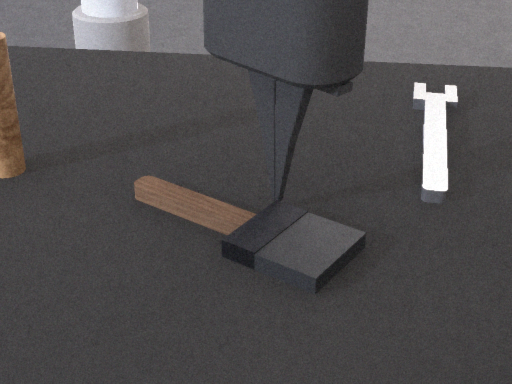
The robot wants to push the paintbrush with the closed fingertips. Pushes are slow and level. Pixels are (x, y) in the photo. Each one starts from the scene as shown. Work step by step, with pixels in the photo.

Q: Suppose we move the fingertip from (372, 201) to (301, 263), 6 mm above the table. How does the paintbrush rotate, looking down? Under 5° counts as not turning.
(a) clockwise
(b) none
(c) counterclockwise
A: Center of mass: (258, 230)
Looking along the push, its line passes 44 mm left of the center of mass.
Pushing on the left turns it clockwise.
Answer: a

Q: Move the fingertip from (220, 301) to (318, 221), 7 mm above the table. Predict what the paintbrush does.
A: Center of mass: (258, 230)
Looking along the push, its line passes 27 mm right of the center of mass.
Pushing on the right turns it counterclockwise.
Answer: It slides, and turns counterclockwise by about 35° (seen from above).

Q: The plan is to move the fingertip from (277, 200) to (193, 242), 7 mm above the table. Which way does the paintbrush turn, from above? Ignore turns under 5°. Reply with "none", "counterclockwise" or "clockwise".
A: Center of mass: (258, 230)
Looking along the push, its line passes 19 mm right of the center of mass.
Pushing on the right turns it counterclockwise.
Answer: counterclockwise

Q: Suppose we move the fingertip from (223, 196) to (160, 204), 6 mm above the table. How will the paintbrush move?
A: Center of mass: (258, 230)
Looking along the push, its line passes 51 mm right of the center of mass.
Pushing on the right turns it counterclockwise.
Answer: It slides, and turns counterclockwise by about 15° (seen from above).

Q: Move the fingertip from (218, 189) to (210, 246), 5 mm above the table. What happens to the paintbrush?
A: Center of mass: (258, 230)
Looking along the push, its line passes 31 mm right of the center of mass.
Pushing on the right turns it counterclockwise.
Answer: It slides, and turns counterclockwise by about 35° (seen from above).

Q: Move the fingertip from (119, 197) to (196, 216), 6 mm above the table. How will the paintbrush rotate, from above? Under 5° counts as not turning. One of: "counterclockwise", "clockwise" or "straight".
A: Center of mass: (258, 230)
Looking along the push, its line passes 1 mm right of the center of mass.
That leaves almost no lever to turn it.
Answer: straight
